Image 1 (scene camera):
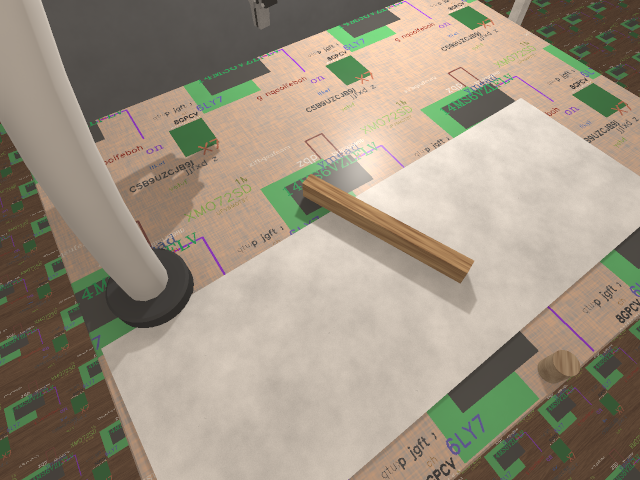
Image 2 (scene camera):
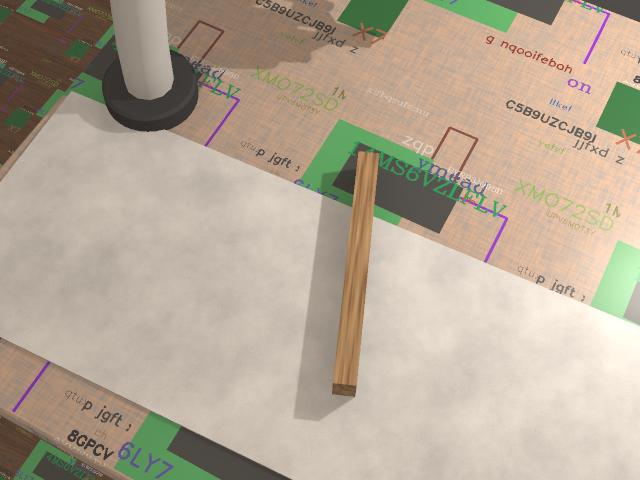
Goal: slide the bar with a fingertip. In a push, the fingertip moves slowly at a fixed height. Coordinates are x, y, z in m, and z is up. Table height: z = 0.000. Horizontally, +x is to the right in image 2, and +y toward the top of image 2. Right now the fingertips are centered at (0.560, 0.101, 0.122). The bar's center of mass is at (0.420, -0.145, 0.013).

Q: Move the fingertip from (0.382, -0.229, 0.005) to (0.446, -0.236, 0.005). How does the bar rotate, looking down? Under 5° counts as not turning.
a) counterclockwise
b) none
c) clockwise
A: a
